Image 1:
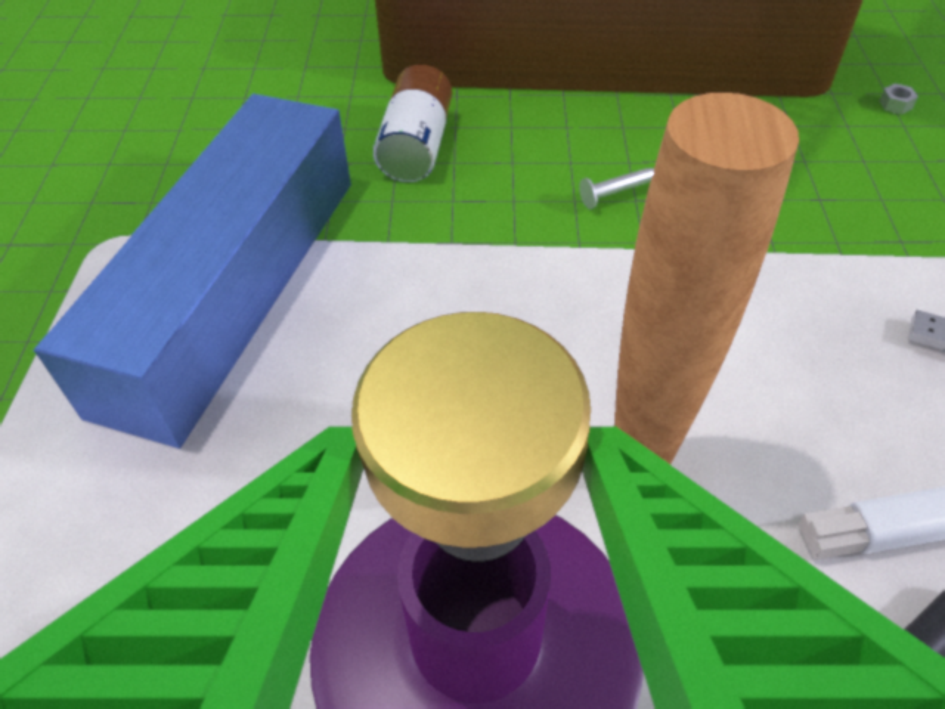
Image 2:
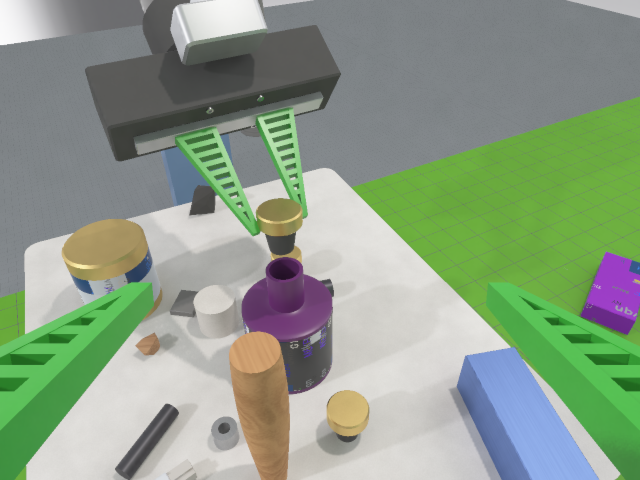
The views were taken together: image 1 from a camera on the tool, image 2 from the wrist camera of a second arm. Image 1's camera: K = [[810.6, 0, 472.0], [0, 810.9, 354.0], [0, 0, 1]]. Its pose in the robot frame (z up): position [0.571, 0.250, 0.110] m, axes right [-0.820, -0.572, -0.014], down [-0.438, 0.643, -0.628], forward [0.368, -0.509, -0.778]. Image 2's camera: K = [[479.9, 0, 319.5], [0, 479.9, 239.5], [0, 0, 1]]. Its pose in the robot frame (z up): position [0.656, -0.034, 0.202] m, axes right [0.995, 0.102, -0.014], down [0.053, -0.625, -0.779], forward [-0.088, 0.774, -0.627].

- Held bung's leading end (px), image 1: [478, 509]
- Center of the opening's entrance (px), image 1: [474, 570]
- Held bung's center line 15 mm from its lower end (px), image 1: [474, 459]
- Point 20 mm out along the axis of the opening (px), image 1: [472, 513]
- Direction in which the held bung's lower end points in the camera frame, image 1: [0.04, 0.59, 0.80]
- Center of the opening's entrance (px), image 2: [284, 269]
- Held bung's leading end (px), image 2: [281, 247]
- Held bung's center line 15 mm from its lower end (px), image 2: [280, 228]
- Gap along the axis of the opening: 20.0 mm
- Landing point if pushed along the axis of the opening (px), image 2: [283, 270]
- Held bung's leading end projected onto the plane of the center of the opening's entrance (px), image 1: [479, 566]
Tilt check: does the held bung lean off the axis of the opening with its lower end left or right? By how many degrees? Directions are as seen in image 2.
0°
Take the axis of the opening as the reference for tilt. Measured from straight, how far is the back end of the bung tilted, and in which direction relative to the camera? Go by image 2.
3°, away from the camera
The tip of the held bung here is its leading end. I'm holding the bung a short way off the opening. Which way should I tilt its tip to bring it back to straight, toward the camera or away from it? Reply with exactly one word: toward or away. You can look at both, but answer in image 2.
away
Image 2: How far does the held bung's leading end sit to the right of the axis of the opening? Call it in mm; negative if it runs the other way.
-0.5
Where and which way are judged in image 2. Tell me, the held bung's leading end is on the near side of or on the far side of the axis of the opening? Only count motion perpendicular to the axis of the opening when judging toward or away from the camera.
Near side
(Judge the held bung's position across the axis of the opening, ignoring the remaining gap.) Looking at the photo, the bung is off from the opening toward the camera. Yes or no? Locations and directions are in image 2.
Yes
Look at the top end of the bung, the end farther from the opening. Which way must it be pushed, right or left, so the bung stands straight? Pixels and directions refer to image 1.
Right
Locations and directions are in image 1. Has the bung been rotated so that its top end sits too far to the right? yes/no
no
